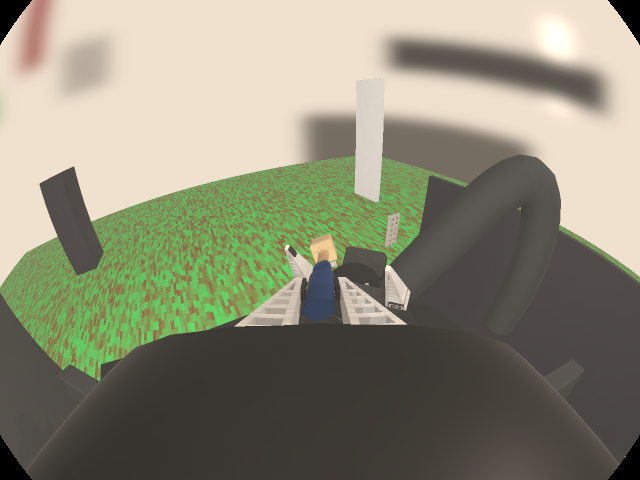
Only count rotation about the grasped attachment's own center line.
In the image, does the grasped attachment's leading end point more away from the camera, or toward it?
away
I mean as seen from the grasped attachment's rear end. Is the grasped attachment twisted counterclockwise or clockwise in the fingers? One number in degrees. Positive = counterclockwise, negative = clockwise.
+20
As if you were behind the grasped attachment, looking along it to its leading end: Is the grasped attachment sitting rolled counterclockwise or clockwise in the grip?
counterclockwise
